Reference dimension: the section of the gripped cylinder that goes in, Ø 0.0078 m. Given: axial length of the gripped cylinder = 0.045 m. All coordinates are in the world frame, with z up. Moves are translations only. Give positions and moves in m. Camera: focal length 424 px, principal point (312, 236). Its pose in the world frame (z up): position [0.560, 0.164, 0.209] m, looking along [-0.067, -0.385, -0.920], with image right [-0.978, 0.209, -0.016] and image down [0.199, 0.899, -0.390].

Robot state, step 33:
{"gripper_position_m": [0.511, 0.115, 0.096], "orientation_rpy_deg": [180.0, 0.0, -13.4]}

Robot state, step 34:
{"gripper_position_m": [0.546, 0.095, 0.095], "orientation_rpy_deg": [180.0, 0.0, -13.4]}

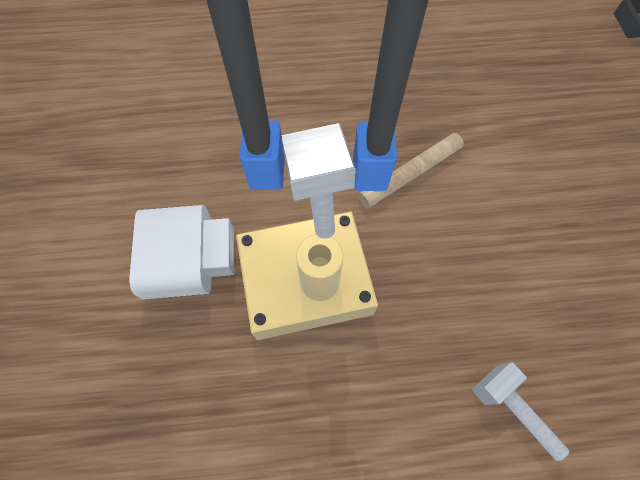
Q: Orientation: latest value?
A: [180.0, 0.0, -13.4]

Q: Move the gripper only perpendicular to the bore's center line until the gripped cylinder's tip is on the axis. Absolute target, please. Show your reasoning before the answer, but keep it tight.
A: Now at [0.546, 0.095, 0.095]
Move by [0.003, 0.002, 0.000]
x: 0.546 + 0.003 = 0.549
y: 0.095 + 0.002 = 0.097
z: 0.095 + 0.000 = 0.095
Final answer: [0.549, 0.097, 0.095]

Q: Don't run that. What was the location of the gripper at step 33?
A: [0.511, 0.115, 0.096]
